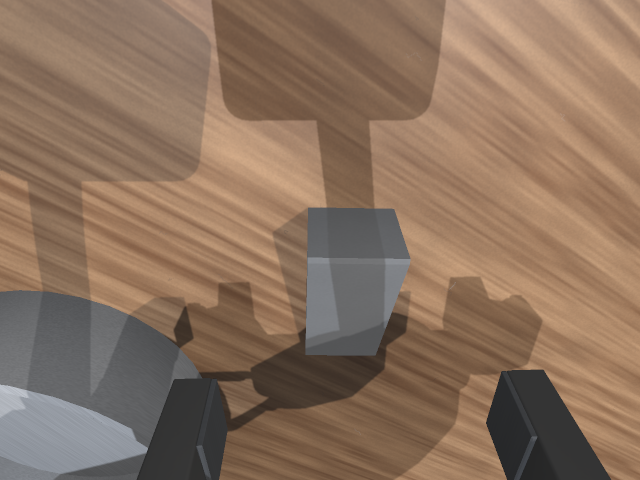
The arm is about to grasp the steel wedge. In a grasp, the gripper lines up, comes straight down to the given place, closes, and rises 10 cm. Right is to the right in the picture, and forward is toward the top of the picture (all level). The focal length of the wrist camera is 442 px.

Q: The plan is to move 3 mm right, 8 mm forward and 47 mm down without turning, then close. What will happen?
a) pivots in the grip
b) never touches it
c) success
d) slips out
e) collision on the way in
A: c

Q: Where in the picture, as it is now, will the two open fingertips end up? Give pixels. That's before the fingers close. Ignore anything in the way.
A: [252, 274] and [460, 269]
